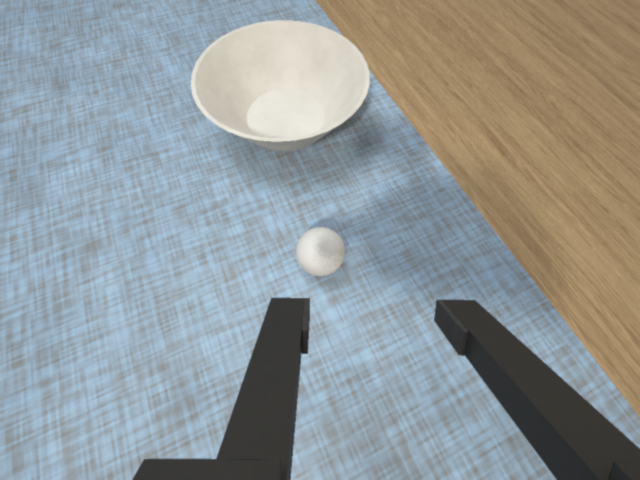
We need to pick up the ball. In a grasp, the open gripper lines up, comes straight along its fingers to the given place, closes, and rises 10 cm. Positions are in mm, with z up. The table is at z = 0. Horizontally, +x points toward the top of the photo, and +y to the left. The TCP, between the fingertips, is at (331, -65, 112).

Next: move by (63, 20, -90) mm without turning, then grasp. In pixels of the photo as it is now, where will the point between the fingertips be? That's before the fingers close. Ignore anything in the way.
(320, 254)

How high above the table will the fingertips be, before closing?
22 mm

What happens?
It's held firmly, and lifts cleanly.
